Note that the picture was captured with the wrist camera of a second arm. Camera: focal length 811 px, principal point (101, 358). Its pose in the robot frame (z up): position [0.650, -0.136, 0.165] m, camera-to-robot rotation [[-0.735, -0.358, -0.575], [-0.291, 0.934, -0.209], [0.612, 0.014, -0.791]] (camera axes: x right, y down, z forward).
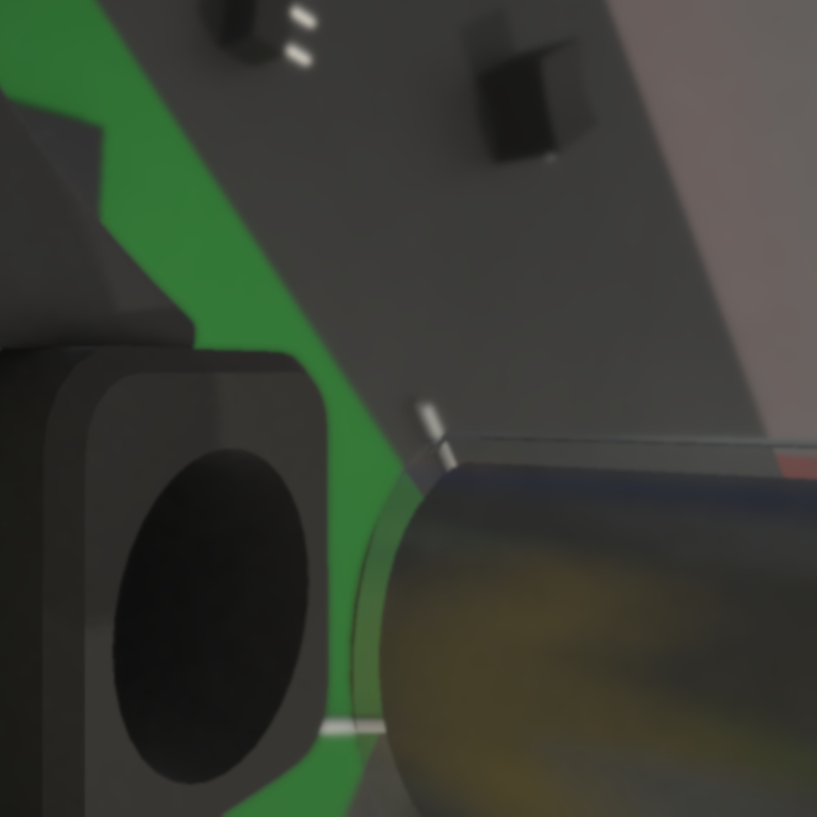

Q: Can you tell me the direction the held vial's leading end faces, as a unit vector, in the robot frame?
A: [0.06, 0.09, -0.99]
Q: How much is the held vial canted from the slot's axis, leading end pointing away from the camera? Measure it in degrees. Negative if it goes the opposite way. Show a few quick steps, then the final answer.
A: Leading end at (445, 634)
10 mm back along its center line: (619, 670)
If it were straight, that would be at (621, 674)
The difference has a component of 2.5 px toward the camera
At about 4.29 px/mm, that's 2.5 / 4.29 = 0.6 mm
Its back end leans asin(0.6 / 10) = 3° that way, so its leading end points away from the camera
So: +3
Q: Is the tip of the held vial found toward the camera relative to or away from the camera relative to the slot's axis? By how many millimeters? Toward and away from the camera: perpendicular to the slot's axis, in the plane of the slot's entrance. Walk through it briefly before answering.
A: Leading end at (445, 634), slot at (224, 610)
Gap along the axis ≈ 20.0 mm
Pushed straight in, it lands at (203, 578)
Its miss has a component of 26.9 px toward the camera
Scale that way ≈ 6.93 px/mm
Offset = 26.9 / 6.93 = 3.9 mm
So: Toward, 3.9 mm
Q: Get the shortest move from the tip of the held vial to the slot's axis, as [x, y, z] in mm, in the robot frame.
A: [-3.9, 2.1, -0.3]
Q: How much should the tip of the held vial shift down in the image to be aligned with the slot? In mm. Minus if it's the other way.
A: +2.2
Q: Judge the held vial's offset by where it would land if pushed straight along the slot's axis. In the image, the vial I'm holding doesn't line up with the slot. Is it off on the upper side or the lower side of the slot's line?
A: upper
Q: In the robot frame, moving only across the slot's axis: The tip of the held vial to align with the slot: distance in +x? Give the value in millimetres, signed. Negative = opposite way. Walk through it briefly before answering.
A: Move down in the image ≈ 2.2 mm, along [-0.03, 1.00, 0.06]
Move away from the camera ≈ 3.9 mm, along [-0.99, -0.02, -0.12]
x: 2.2 × -0.03 + 3.9 × -0.99 = -3.9 mm
So: -3.9
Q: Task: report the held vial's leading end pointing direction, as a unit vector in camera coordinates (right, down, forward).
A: [-0.68, 0.04, 0.73]
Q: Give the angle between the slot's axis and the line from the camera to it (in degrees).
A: 56°
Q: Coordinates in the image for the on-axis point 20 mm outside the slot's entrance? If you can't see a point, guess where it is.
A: (463, 672)
